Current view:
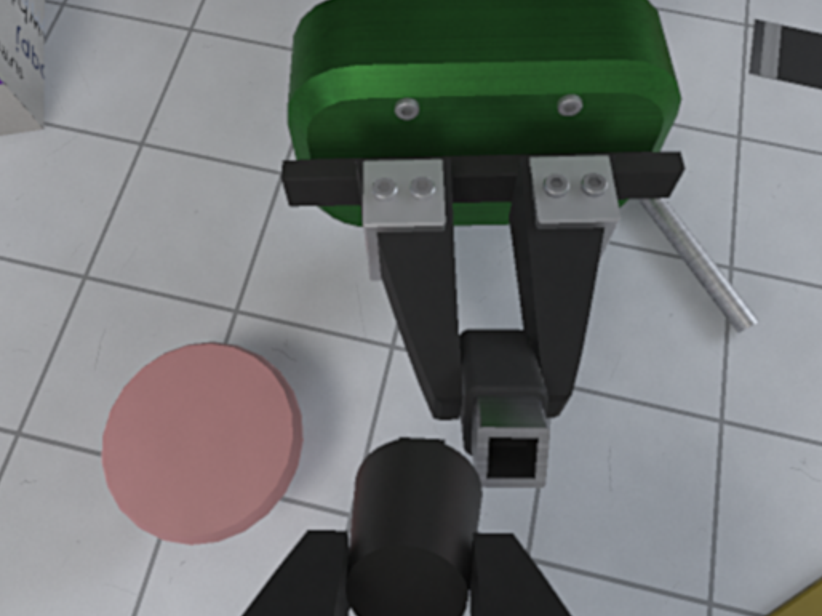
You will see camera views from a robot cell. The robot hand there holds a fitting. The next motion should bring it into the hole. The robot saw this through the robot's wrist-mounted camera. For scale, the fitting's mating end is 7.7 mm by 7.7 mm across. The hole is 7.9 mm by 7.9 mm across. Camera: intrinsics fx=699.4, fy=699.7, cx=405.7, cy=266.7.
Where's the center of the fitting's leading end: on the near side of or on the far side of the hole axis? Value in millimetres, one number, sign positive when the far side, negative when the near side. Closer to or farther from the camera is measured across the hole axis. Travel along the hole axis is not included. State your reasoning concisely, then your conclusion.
Tip at (421, 456), hole at (512, 458)
Gap along the axis ≈ 0.4 mm
Pushed straight in, it lands at (421, 454)
Its miss has a component of 11.0 px to the near side
Scale that way ≈ 5.01 px/mm
Offset = 11.0 / 5.01 = 2.2 mm
Final answer: -2.2

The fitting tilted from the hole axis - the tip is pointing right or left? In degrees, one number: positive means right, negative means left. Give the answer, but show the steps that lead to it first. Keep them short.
Tip at (421, 456)
20 mm back along its center line: (412, 541)
If it were straight, that would be at (422, 542)
The difference has a component of 9.5 px left
At about 7.07 px/mm, that's 9.5 / 7.07 = 1.3 mm
Its back end leans asin(1.3 / 20) = 4° that way, so its tip points right
Final answer: 4

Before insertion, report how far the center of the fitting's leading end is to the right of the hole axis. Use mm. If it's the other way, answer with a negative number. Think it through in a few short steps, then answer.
Tip at (421, 456), hole at (512, 458)
Gap along the axis ≈ 0.4 mm
Pushed straight in, it lands at (421, 454)
Its miss has a component of 89.5 px left
Scale that way ≈ 5.96 px/mm
Offset = 89.5 / 5.96 = 15.0 mm
Final answer: -15.0

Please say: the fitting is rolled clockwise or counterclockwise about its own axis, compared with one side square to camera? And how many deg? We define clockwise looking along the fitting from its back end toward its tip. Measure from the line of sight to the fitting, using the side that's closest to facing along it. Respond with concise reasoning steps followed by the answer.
Across its tip, its midline runs from (399, 455) to (444, 457)
Square to the camera, that would run from (399, 453) to (444, 459)
So it's rolled about 5° counterclockwise
Final answer: 5° counterclockwise

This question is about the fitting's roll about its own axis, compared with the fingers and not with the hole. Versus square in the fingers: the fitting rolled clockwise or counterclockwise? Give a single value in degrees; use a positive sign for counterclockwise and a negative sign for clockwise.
0
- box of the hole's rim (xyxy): [487, 438, 537, 478]
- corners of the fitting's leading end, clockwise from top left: (399, 435), (445, 438), (444, 476), (399, 474)
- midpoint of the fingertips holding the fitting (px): (410, 567)
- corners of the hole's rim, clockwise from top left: (489, 438), (537, 438), (534, 478), (487, 477)
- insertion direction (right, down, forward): [0.02, -0.35, 0.94]
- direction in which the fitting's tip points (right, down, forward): [0.09, -0.35, 0.93]
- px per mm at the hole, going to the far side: 5.0
